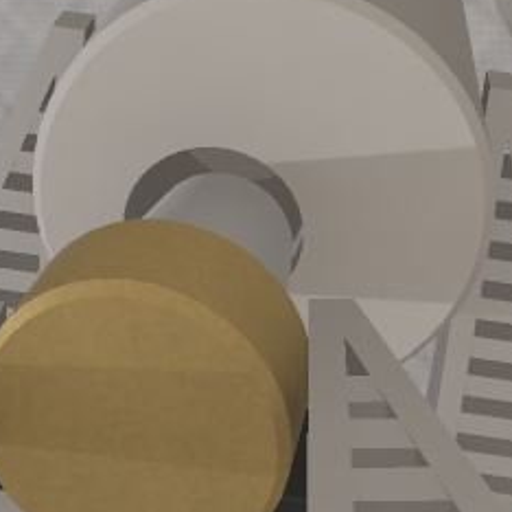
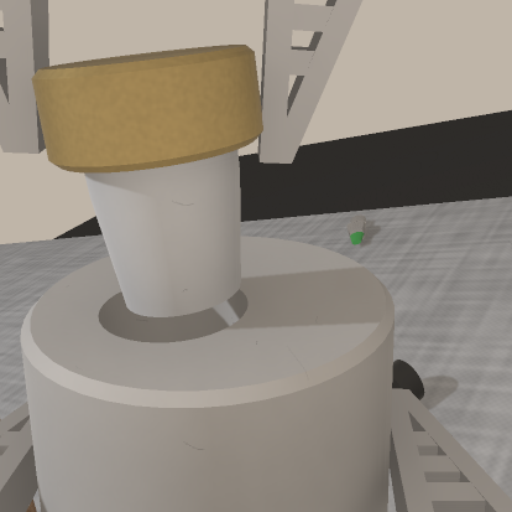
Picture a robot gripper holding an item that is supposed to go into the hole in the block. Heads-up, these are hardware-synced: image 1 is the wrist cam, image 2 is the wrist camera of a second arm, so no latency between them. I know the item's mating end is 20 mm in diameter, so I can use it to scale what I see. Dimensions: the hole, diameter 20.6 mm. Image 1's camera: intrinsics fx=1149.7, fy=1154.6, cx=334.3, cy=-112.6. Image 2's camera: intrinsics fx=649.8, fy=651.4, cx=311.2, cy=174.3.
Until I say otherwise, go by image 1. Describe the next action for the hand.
Swing the item's rear end 6° right, pivoting on its tip. Move the item 1.3 mm left and 0.6 mm away from the camera. Then slide it straight in.

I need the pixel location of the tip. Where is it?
[222, 239]

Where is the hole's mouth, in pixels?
[212, 230]

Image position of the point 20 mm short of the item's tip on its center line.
[170, 346]

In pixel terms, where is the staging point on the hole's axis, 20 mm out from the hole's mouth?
[181, 339]

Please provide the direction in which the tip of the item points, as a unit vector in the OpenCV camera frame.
[0.15, -0.21, 0.97]

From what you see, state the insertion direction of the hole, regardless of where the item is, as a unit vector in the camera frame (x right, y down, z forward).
[0.05, -0.23, 0.97]

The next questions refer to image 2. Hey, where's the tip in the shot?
[184, 290]

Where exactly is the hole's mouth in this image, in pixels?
[174, 306]

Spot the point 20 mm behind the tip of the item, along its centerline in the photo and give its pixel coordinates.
[161, 152]

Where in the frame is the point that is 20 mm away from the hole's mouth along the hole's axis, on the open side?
[167, 168]

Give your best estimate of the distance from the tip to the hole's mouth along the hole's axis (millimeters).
2.2

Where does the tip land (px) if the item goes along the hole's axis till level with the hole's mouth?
[184, 305]

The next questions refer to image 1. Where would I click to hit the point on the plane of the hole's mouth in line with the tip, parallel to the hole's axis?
[225, 229]
